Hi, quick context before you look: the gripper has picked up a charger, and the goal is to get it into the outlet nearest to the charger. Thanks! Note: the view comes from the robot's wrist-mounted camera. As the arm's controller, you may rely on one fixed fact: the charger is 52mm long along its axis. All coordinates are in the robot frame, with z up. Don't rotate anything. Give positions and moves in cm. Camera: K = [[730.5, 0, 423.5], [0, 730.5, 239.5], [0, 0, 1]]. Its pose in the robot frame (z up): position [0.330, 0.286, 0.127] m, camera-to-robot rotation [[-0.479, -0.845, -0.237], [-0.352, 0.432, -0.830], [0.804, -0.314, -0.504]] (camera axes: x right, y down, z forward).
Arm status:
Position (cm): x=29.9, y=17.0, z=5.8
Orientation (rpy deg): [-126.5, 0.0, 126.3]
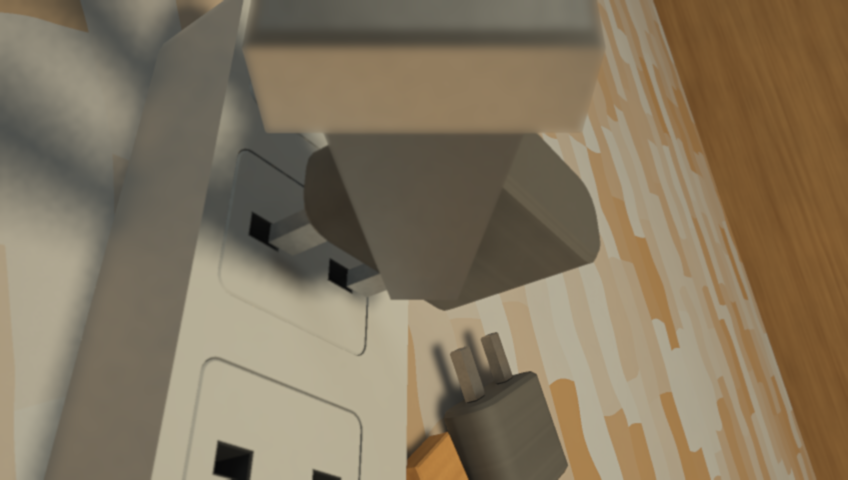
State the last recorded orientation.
[-126.5, 0.0, 126.3]
